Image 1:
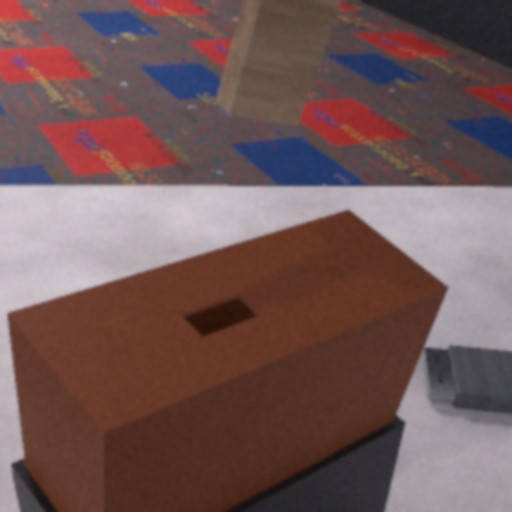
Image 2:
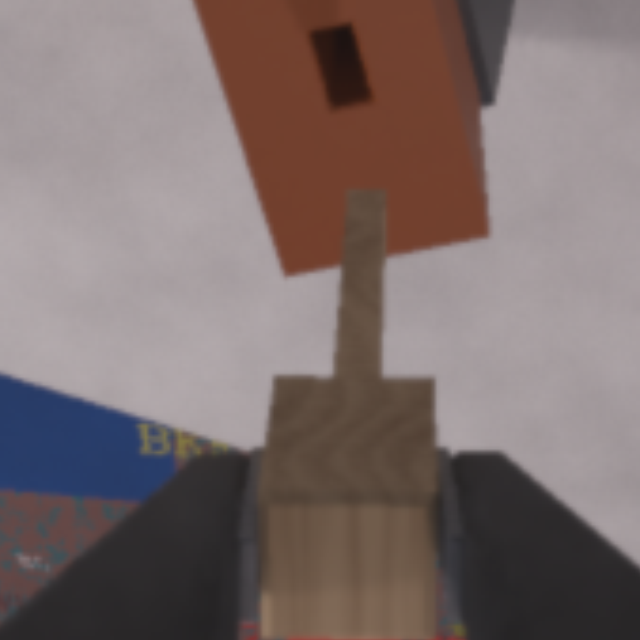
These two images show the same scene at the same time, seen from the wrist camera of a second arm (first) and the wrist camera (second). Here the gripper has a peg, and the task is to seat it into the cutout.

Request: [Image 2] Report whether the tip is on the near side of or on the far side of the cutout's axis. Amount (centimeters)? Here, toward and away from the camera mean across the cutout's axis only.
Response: Far side, 0.07 cm
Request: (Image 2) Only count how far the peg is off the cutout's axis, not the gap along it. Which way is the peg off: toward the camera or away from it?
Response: Away from the camera, 0.7 mm.
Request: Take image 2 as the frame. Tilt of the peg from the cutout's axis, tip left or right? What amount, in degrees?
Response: Right, 1°
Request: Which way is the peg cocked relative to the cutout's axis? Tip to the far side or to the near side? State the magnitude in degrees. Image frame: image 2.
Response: Far side, 10°
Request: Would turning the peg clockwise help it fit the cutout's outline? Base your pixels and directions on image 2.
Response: No.
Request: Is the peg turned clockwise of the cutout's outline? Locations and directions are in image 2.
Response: Yes.
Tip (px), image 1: (257, 112)
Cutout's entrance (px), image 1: (221, 314)
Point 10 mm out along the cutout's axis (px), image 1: (227, 270)
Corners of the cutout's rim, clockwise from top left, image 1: (183, 315), (238, 296), (258, 314), (202, 335)
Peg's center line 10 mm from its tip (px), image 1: (279, 41)
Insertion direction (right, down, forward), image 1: [-0.18, 0.66, 0.73]
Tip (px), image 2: (366, 232)
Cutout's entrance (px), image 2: (341, 68)
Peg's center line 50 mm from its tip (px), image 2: (355, 427)
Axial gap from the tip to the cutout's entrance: 4.05 cm
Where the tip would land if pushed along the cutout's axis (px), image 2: (367, 73)
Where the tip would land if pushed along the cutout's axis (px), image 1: (225, 328)
